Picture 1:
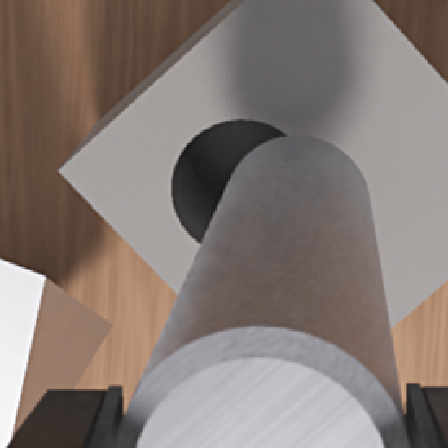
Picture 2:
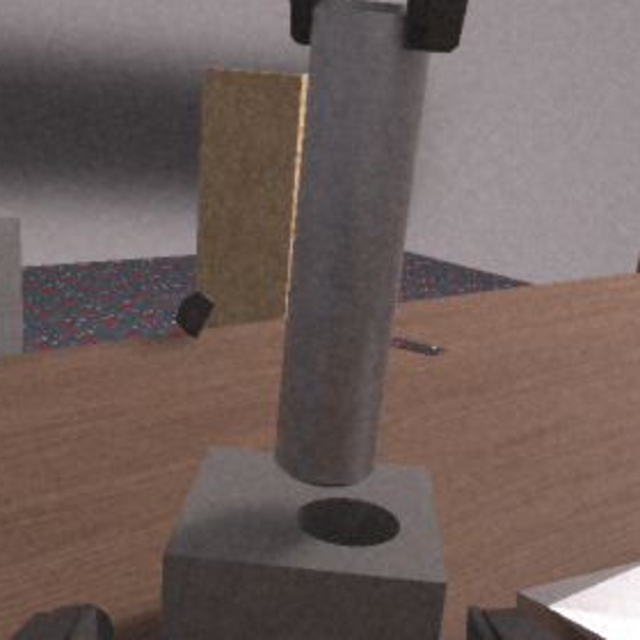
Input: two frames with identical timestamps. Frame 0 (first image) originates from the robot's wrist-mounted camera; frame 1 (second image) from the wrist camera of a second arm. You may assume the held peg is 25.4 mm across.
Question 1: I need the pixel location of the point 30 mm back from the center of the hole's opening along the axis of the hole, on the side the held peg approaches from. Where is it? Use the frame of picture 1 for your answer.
x=238, y=233
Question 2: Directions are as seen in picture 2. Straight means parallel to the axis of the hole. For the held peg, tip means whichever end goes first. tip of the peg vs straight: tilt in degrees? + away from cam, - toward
+4°
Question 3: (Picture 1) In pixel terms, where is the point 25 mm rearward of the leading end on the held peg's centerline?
x=293, y=240
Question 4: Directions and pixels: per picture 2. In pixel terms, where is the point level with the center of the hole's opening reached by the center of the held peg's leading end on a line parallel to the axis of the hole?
x=320, y=505
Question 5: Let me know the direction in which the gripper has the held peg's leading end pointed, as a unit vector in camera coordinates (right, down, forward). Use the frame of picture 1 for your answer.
[0.04, -0.12, 0.99]
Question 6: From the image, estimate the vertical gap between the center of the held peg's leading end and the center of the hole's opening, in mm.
10.8
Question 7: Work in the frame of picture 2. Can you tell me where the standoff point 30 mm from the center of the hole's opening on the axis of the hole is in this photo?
x=359, y=406
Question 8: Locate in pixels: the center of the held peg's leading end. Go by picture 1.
x=297, y=205
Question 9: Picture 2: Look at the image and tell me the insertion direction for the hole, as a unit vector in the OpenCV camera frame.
[-0.07, 0.95, 0.31]
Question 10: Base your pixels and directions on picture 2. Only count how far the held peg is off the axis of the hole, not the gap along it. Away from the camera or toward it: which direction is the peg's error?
Away from the camera.
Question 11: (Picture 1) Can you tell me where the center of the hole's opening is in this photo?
x=241, y=189
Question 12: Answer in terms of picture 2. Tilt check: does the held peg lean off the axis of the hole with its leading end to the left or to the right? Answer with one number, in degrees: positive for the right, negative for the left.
-1
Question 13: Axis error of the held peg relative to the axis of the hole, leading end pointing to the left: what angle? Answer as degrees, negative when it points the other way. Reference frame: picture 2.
1
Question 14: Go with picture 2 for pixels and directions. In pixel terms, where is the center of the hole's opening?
x=347, y=521
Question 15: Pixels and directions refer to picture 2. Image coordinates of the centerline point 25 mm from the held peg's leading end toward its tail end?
x=334, y=374
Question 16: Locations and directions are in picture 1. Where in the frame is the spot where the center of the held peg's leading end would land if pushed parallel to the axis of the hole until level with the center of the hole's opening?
x=296, y=190
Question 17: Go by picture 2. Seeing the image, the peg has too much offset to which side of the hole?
The left
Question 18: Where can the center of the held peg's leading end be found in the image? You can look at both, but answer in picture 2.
x=323, y=466
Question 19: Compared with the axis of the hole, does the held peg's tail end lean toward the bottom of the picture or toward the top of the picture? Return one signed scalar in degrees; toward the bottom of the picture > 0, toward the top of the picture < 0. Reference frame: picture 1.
-2
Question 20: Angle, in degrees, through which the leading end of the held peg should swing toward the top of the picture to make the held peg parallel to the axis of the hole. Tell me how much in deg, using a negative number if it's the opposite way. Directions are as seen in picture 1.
2
